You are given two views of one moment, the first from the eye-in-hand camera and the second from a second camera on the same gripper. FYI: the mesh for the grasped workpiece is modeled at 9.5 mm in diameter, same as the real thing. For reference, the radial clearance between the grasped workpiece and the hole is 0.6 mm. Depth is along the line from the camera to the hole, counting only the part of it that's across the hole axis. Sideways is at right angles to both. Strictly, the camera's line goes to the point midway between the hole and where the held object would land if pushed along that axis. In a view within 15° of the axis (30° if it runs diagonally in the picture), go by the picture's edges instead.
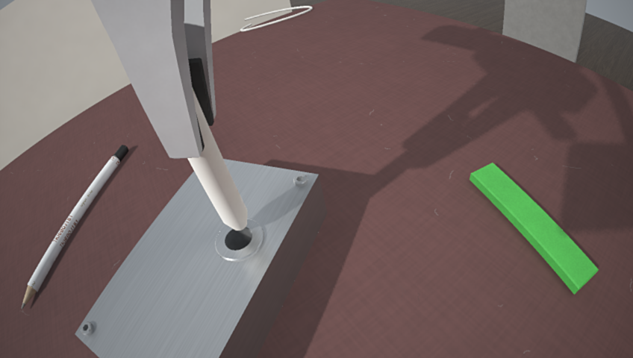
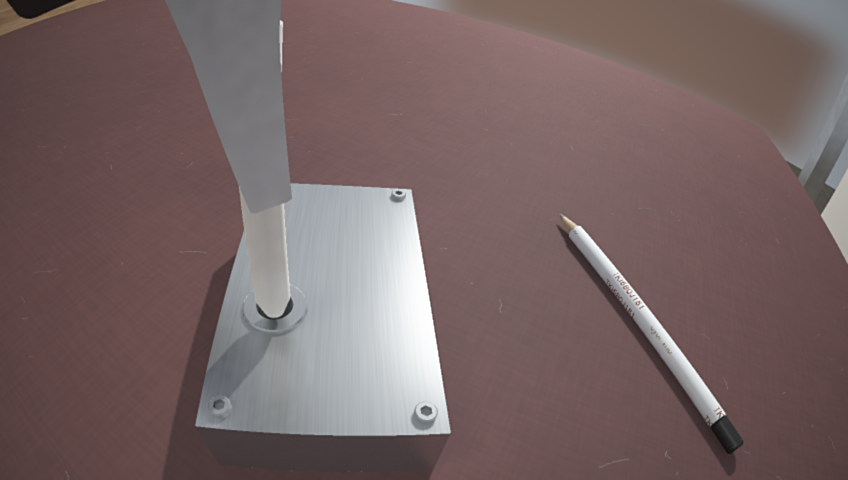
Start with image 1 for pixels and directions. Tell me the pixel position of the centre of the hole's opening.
[238, 238]
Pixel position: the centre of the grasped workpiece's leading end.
[240, 224]
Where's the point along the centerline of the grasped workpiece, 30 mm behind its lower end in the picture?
[207, 163]
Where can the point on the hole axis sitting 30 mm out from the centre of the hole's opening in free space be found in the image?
[205, 178]
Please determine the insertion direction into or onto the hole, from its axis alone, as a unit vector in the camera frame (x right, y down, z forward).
[0.17, 0.71, 0.69]
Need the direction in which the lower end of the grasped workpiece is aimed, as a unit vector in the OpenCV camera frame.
[0.17, 0.71, 0.69]
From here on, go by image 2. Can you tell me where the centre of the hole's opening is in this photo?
[274, 305]
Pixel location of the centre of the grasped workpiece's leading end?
[274, 310]
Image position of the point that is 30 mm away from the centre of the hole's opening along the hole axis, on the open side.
[264, 219]
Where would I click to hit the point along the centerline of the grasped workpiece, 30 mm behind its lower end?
[264, 221]
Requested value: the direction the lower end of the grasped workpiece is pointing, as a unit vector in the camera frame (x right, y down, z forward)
[-0.15, 0.77, 0.62]
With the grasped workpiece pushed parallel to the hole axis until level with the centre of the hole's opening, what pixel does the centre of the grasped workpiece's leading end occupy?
[275, 316]
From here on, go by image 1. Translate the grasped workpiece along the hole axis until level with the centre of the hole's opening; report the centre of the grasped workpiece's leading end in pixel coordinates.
[242, 228]
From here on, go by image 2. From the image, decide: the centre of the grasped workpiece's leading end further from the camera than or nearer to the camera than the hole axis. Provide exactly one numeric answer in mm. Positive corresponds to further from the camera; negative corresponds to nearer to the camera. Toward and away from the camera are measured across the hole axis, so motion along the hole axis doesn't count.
-4.2
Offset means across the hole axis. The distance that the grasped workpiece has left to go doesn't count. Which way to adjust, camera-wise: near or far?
Far.
